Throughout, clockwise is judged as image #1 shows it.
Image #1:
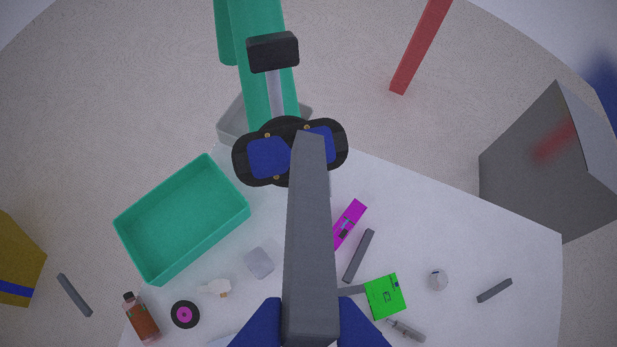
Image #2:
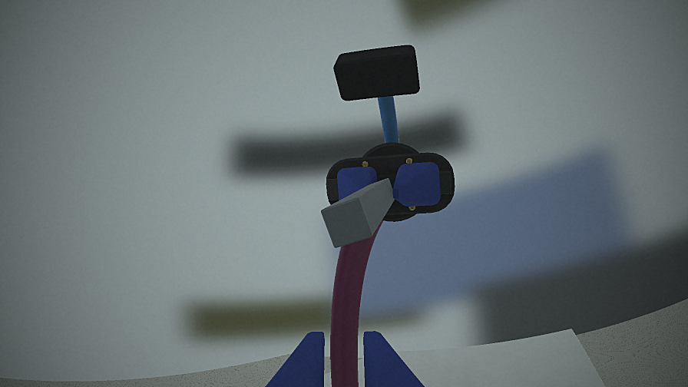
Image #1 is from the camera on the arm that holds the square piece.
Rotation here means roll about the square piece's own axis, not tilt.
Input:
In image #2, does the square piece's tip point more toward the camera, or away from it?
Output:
toward
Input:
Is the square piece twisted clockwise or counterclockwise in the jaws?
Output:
clockwise
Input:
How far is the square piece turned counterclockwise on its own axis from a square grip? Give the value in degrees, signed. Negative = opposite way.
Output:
-16
